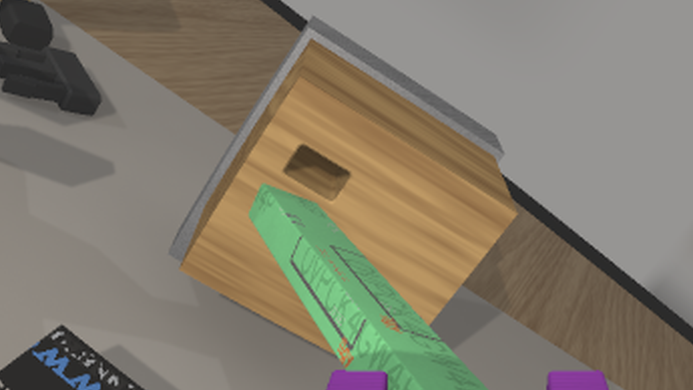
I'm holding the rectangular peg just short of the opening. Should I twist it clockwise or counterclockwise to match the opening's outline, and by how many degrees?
Clockwise, 6 degrees.

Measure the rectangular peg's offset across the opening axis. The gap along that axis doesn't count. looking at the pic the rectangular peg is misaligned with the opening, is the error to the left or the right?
to the left

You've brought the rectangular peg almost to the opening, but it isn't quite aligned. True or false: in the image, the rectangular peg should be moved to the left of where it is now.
False

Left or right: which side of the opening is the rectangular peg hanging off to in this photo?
left

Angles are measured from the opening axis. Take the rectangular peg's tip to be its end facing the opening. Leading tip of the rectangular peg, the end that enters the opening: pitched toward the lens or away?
Away

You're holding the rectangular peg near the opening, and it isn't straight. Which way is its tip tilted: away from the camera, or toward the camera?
away

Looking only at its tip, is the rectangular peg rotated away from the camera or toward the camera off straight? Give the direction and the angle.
Away from the camera, 9°

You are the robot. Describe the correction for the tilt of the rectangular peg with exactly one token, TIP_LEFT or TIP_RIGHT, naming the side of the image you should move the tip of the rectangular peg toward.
TIP_RIGHT

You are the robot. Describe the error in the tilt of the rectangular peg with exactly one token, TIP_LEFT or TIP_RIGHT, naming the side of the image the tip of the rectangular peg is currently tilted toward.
TIP_LEFT

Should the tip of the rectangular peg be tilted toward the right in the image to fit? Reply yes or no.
yes

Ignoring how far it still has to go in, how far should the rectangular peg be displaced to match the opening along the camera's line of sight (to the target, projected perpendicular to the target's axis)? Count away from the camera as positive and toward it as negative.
+2.4 mm
